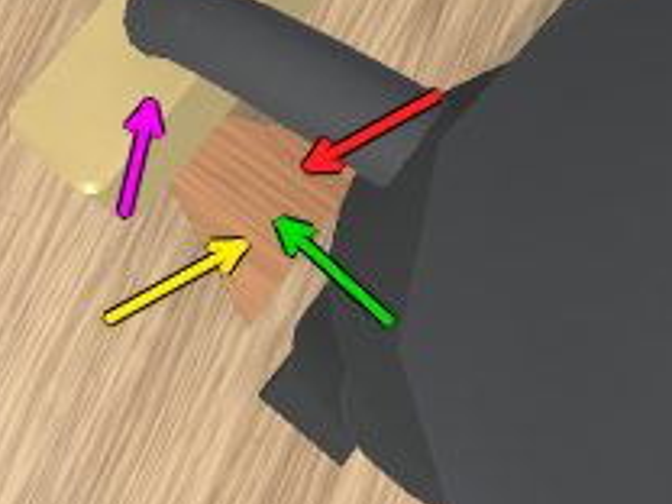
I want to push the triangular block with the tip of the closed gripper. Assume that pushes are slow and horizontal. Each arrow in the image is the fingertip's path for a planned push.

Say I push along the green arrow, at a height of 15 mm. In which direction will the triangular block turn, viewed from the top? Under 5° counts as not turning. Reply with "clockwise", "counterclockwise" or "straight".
straight
